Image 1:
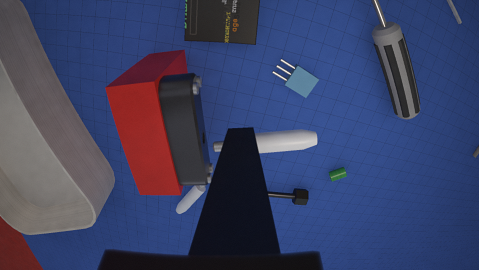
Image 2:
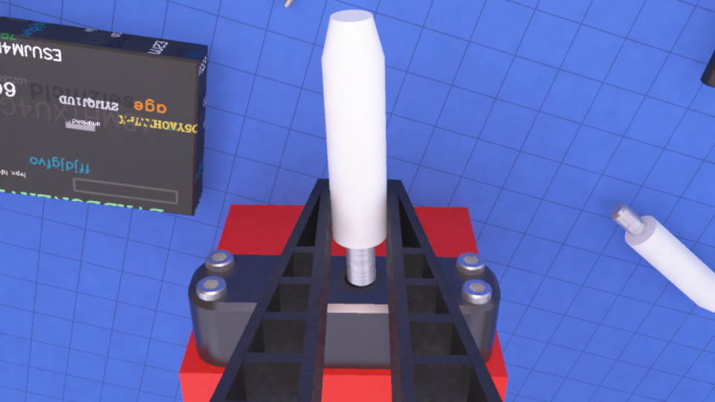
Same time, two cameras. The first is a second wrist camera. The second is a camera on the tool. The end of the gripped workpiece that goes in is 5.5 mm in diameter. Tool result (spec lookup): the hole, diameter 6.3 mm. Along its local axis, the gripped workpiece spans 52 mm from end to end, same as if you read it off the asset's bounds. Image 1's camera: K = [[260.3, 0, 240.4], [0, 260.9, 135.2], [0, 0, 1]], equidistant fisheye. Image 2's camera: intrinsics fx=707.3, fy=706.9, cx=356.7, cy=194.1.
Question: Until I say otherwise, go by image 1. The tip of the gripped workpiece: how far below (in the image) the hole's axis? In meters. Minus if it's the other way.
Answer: 0.005
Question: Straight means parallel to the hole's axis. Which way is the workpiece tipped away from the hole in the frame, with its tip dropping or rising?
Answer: dropping
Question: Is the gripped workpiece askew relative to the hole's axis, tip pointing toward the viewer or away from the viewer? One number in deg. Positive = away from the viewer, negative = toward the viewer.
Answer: 1.3
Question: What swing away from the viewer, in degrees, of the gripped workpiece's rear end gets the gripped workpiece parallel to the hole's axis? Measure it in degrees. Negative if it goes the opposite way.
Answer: 1.3
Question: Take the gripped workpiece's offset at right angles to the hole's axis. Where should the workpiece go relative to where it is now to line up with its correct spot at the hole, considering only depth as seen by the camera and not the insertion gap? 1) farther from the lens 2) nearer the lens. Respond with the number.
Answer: 1
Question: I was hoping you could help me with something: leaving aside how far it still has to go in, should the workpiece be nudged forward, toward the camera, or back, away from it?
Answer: back
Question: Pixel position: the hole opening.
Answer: [203, 138]
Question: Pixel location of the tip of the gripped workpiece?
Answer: [213, 146]
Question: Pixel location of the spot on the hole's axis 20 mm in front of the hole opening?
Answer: [240, 136]
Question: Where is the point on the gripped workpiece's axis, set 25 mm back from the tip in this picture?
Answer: [262, 142]
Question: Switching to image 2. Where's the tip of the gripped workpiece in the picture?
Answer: [361, 280]
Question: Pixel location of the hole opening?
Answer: [359, 278]
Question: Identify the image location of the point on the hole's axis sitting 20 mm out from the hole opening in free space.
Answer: [360, 197]
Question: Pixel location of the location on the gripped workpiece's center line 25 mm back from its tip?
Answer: [357, 167]
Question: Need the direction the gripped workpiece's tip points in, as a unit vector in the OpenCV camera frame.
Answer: [0.03, 0.86, 0.51]
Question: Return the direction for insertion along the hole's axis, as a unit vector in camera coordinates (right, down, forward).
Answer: [-0.01, 0.86, 0.51]
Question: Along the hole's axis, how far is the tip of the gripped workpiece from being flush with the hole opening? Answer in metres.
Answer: 0.006 m
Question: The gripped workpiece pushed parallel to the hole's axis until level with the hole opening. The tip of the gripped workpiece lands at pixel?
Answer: [361, 304]
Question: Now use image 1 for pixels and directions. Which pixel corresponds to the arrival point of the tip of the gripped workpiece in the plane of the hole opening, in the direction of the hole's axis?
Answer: [201, 147]
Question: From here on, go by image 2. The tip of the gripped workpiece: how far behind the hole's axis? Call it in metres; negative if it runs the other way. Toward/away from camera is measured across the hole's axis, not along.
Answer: -0.008
